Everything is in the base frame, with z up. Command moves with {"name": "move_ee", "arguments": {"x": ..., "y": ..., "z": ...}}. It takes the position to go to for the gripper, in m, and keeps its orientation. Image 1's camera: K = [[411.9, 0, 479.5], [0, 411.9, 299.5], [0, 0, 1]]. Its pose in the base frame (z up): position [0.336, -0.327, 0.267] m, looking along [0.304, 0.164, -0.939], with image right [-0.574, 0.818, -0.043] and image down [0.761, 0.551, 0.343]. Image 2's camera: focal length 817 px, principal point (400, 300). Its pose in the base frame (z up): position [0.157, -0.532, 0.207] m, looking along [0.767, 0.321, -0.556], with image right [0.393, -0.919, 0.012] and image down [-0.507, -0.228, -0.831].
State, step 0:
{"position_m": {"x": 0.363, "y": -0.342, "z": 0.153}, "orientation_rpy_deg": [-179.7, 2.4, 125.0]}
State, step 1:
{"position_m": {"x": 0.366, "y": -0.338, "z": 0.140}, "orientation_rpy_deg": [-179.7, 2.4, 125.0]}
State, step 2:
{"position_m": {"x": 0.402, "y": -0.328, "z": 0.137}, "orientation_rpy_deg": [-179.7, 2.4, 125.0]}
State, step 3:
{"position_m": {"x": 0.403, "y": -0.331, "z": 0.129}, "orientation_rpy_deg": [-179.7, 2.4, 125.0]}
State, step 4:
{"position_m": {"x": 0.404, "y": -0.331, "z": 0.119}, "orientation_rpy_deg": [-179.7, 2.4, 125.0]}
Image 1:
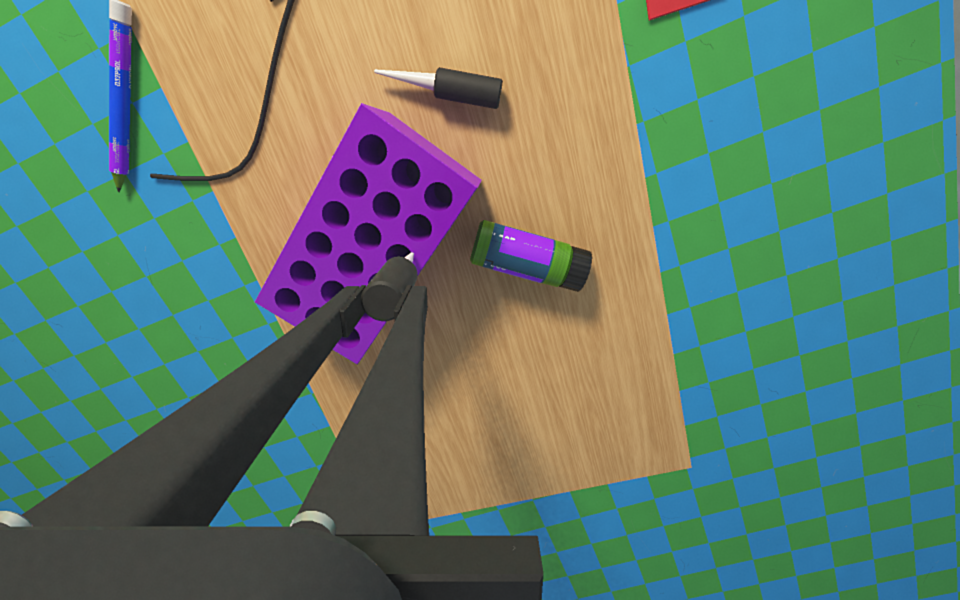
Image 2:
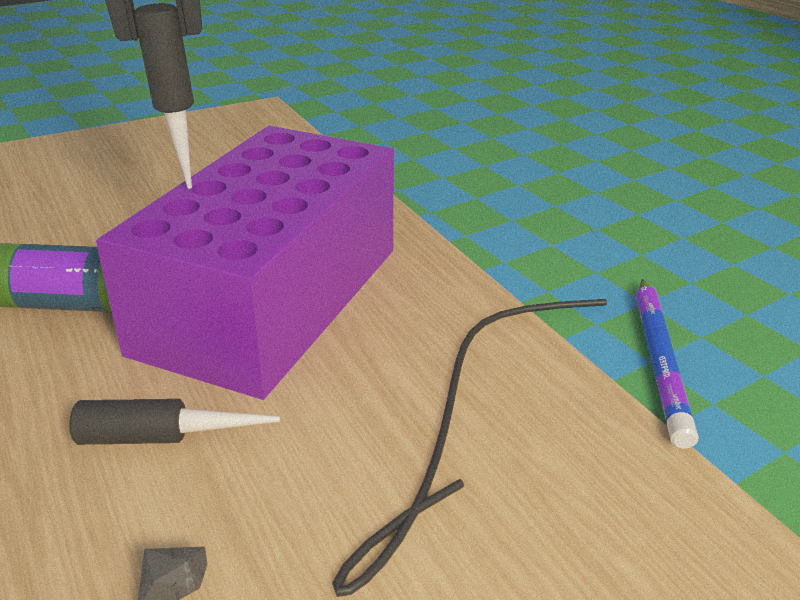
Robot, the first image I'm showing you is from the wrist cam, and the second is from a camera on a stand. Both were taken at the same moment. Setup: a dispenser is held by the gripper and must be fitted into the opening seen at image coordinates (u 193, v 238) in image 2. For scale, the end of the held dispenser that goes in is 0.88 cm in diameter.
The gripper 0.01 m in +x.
{"name": "move_ee", "arguments": {"x": 0.414, "y": -0.331, "z": 0.119}}
